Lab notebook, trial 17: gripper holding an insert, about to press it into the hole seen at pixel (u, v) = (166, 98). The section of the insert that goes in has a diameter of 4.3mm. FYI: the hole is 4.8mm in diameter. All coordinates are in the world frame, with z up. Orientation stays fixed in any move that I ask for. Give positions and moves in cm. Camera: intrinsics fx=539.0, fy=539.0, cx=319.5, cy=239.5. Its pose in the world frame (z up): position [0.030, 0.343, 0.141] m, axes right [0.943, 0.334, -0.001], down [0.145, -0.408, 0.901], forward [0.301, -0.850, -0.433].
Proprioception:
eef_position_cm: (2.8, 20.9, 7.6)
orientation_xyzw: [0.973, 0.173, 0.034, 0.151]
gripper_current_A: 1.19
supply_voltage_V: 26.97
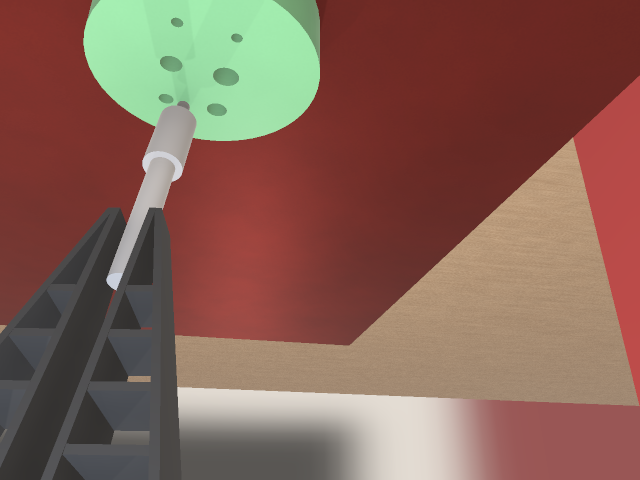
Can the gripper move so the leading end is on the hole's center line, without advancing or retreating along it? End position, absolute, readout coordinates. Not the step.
(2.2, 21.0, 7.6)
